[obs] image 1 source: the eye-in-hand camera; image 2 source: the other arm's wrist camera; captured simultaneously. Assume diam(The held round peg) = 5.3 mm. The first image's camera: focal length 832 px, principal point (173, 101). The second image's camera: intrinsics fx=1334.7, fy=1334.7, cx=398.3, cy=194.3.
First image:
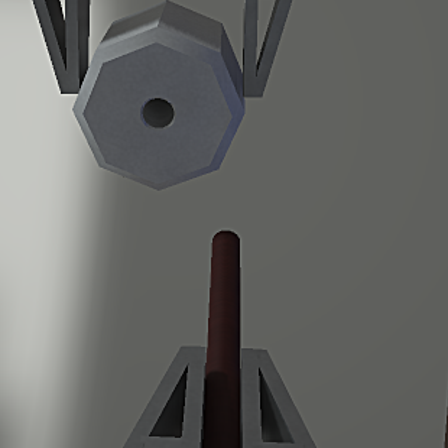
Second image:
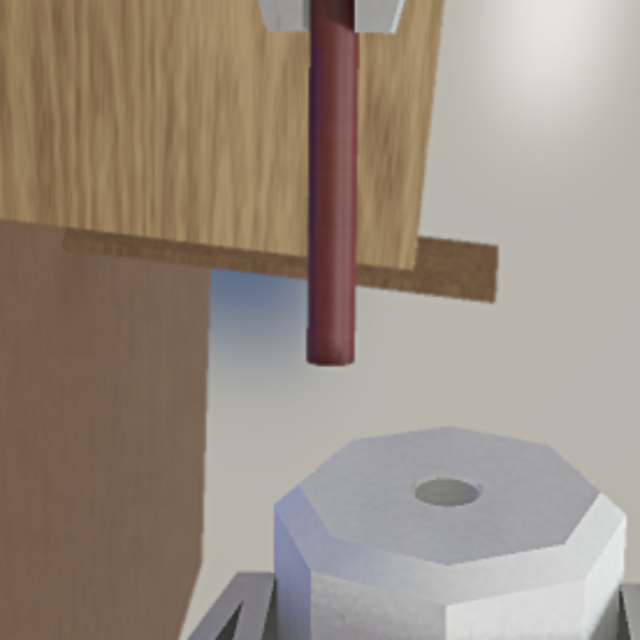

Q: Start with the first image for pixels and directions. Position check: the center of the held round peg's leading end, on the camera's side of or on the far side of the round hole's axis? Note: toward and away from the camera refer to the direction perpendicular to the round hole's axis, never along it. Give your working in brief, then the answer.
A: The first image: tip at (226, 241), round hole at (158, 113)
The second image: tip at (330, 360), round hole at (446, 489)
Let g be the gap along the axis, d the offset away from the first image's camera, and s the offset to the right in the first image
s ≈ 15.4 mm
In the first image it looks 20.4 mm out along the axis: 0.34 g + 0.93 d - 0.14 s = 20.4
In the second image it looks 13.4 mm out along the axis: 0.89 g + 0.45 d + 0.05 s = 13.4
Solving: g = 2.4 mm, d = 23.4 mm
Answer: far side
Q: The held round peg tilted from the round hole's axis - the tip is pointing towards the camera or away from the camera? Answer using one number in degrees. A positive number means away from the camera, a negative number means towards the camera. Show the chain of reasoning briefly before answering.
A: Tip at (226, 241)
30 mm back along its center line: (223, 353)
If it were straight, that would be at (224, 332)
The difference has a component of 21.4 px away from the camera
At about 5.45 px/mm, that's 21.4 / 5.45 = 3.9 mm
Its rear end leans asin(3.9 / 30) = 7° that way, so its tip points towards the camera
Answer: -7
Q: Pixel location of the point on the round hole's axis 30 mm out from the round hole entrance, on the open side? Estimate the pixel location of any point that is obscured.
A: (141, 179)
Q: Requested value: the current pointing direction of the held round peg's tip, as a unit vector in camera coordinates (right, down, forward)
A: [0.07, -0.44, 0.90]
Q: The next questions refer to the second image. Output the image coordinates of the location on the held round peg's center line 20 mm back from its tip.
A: (332, 179)
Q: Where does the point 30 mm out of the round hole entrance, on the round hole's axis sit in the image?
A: (452, 171)
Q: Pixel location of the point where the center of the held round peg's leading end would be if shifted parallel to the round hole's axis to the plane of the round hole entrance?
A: (330, 383)
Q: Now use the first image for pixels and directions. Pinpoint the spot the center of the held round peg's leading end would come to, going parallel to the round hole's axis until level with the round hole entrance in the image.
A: (226, 235)
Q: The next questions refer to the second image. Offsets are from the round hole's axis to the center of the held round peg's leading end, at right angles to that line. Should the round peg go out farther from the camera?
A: No
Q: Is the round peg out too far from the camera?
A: Yes
